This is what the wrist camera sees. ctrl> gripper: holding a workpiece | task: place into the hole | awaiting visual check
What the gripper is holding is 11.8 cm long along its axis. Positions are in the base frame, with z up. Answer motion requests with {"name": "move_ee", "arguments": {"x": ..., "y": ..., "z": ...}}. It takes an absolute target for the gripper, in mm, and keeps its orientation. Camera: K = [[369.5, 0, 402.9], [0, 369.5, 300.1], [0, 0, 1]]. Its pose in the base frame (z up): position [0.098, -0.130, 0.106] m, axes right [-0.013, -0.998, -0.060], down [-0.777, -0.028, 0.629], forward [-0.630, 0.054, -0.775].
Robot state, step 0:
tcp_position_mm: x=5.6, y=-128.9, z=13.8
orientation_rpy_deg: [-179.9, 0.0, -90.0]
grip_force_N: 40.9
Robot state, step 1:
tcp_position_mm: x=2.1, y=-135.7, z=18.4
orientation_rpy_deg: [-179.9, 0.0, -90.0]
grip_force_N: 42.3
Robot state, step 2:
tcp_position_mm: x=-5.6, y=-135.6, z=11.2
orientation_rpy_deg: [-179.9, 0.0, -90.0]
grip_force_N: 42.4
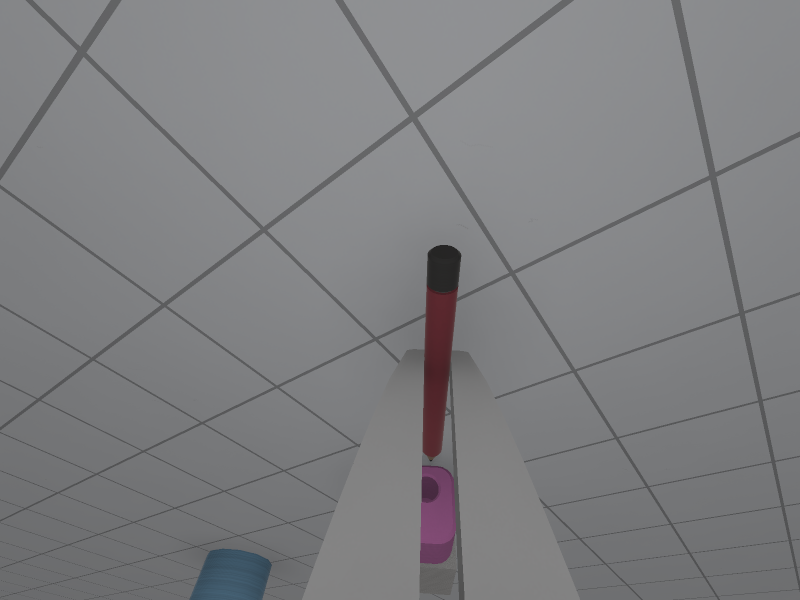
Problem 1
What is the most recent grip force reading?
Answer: 42.4 N
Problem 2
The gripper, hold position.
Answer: {"name": "move_ee", "arguments": {"x": -5.6, "y": -135.6, "z": 11.2}}
